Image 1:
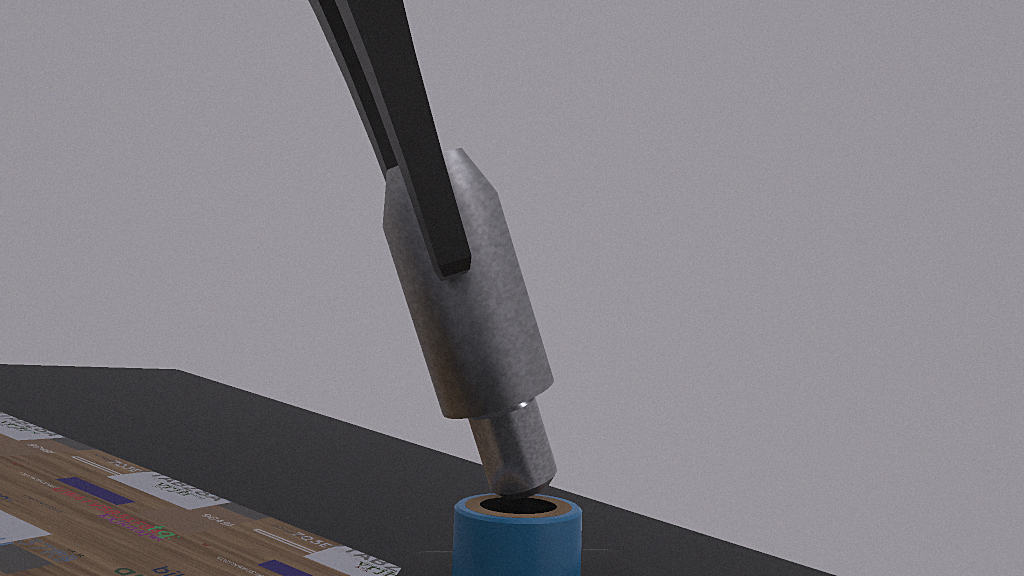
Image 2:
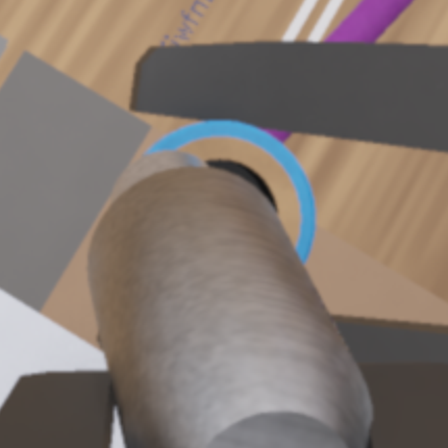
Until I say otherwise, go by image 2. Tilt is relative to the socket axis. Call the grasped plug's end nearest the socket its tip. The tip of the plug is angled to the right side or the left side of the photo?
It is angled to the left side.

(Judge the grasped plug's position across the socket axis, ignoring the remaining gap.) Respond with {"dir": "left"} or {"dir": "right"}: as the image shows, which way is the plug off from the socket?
{"dir": "left"}

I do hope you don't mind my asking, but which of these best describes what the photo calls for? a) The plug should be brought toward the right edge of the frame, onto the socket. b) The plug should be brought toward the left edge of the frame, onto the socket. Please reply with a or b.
a

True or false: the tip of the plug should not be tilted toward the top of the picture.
True

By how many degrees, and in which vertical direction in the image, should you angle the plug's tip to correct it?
20° down

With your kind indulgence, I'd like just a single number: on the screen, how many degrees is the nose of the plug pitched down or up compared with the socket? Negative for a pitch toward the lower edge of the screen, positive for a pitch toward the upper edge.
+20°

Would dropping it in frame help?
Yes

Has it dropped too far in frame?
No

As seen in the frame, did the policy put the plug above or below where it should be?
Above
